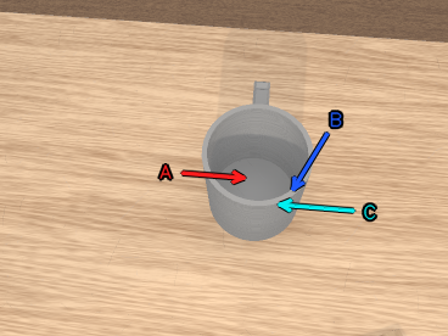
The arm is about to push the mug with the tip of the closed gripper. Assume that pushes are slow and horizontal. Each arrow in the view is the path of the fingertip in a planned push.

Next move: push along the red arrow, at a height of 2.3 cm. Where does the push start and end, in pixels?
From (183, 173) to (243, 177)

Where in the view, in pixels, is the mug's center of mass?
(255, 172)

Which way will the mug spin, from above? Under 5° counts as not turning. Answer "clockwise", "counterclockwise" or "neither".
neither
